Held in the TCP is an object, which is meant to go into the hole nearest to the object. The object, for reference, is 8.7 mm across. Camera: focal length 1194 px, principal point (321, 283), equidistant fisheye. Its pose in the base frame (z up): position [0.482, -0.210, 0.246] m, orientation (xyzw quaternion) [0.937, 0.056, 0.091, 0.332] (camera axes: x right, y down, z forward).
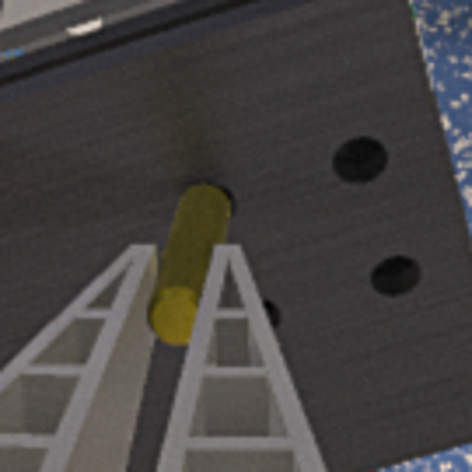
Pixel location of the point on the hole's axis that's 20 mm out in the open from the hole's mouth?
(216, 281)
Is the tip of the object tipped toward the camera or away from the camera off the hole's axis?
Away
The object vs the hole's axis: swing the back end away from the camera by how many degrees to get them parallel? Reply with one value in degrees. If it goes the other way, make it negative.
15.3
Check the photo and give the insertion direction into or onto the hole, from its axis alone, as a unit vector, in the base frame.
[0.00, 0.00, -1.00]
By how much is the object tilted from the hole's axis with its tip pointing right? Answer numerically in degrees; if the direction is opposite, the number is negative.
7.1
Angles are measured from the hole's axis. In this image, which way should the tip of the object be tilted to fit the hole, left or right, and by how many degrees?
Left, 7.1 degrees
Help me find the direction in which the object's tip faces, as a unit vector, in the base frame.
[0.17, -0.23, -0.96]
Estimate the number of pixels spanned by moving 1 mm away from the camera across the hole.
4.8
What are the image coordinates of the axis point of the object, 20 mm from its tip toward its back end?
(193, 254)
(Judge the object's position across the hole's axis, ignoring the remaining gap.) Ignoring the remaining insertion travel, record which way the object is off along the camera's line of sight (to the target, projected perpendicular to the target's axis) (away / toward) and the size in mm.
Toward, 2.3 mm
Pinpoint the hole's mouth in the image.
(208, 207)
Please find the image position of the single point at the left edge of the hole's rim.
(180, 209)
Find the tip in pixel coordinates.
(205, 206)
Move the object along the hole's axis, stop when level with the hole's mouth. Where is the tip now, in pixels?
(204, 196)
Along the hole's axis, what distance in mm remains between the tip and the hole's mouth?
3.0 mm
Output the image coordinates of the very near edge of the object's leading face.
(203, 187)
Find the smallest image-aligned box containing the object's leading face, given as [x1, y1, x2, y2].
[184, 187, 225, 225]
